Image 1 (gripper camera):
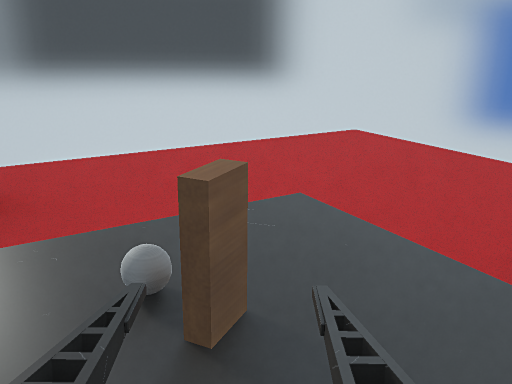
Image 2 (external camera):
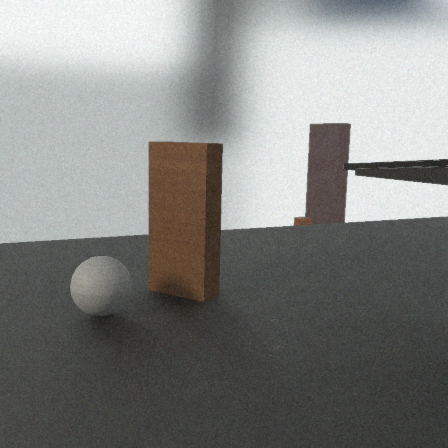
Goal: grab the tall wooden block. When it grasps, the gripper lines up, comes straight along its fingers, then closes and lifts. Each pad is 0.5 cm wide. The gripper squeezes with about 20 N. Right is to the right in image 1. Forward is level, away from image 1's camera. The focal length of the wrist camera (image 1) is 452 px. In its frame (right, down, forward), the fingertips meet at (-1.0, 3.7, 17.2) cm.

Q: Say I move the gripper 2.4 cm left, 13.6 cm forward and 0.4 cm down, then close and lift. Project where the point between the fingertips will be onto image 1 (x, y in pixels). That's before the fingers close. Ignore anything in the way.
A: (204, 190)

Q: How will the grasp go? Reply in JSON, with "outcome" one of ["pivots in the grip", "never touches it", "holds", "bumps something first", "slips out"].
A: {"outcome": "holds"}

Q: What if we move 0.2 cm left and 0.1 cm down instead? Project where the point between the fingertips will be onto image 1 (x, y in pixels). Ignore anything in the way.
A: (224, 291)

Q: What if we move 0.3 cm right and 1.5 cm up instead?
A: (236, 253)

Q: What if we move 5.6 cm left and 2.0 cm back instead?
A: (60, 318)

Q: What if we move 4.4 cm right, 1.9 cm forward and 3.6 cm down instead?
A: (331, 340)
